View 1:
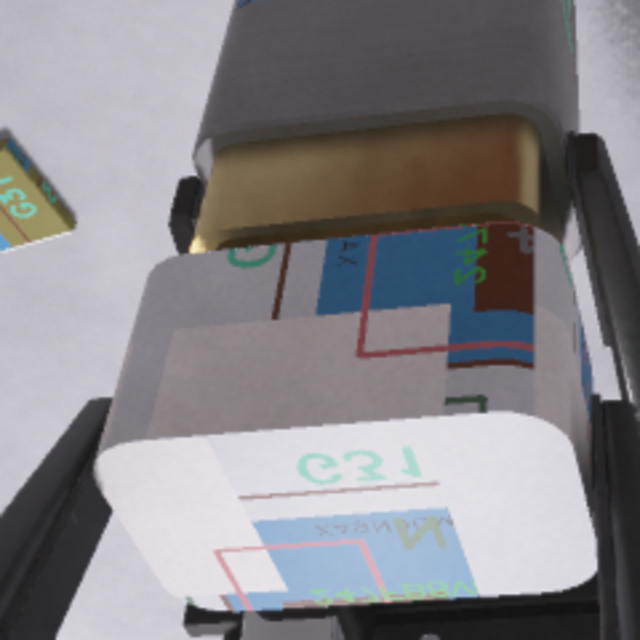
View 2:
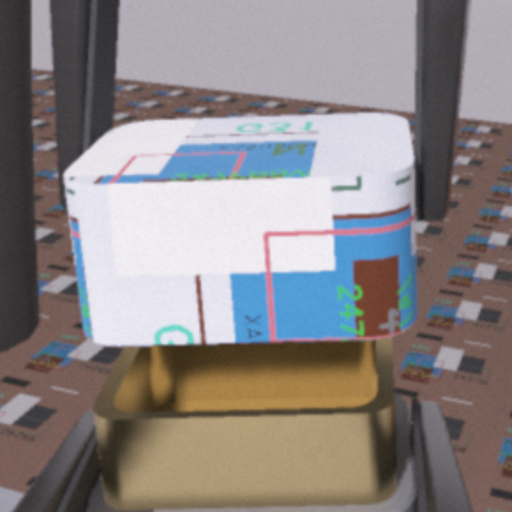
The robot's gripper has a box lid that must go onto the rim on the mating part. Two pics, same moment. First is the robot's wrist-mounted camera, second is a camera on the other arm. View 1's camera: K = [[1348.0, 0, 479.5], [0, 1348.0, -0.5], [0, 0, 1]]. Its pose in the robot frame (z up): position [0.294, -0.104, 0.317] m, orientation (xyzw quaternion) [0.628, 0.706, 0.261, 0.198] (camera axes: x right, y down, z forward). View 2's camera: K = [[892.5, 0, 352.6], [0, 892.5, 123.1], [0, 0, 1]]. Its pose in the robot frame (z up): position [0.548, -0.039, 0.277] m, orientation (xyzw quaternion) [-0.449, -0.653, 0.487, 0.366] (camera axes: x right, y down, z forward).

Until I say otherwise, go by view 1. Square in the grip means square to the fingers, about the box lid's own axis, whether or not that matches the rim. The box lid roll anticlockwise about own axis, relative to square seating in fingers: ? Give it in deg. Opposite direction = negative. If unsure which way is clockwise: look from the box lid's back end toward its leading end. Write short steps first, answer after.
Across its leading end, its midline runs from (177, 349) to (580, 313)
Square in the fingers, that would run from (169, 331) to (582, 332)
So it's rolled about 8° anticlockwise
=> +8

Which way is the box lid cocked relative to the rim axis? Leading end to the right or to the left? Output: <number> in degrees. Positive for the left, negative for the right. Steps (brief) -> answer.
Leading end at (374, 331)
20 mm back along its center line: (357, 481)
If it were straight, that would be at (358, 481)
The difference has a component of 0.2 px to the left
At about 9.13 px/mm, that's 0.2 / 9.13 = 0.0 mm
Its back end leans asin(0.0 / 20) = 0° that way
=> 0

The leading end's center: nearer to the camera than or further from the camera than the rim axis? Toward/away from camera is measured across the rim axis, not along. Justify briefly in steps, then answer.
View 1: leading end at (374, 331), rim at (382, 292)
View 2: leading end at (259, 290), rim at (252, 363)
Let g be the gap along the axis, d the offset away from view 1's camera, and s the offset to the right in view 1
s ≈ -0.4 mm
In view 1 it looks 4.7 mm out along the axis: 0.78 g + 0.62 d = 4.7
In view 2 it looks 11.2 mm out along the axis: 0.87 g - 0.44 d - 0.22 s = 11.2
Solving: g = 10.1 mm, d = -5.2 mm
=> nearer

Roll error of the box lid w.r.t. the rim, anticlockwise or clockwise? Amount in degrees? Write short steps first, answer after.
Across its leading end, its midline runs from (177, 349) to (580, 313)
Matched to the rim, that would run from (177, 349) to (580, 313)
So it's rolled about 0°
=> 0 deg
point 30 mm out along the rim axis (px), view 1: (359, 505)
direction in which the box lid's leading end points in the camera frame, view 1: [0.03, -0.63, 0.78]
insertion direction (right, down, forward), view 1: [0.03, -0.63, 0.78]
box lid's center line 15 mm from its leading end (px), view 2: (253, 203)
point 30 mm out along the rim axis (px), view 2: (239, 185)
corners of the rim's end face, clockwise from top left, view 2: (136, 323), (391, 316), (395, 412), (84, 420)
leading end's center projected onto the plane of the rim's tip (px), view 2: (263, 347)
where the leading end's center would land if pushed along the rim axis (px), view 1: (382, 266)
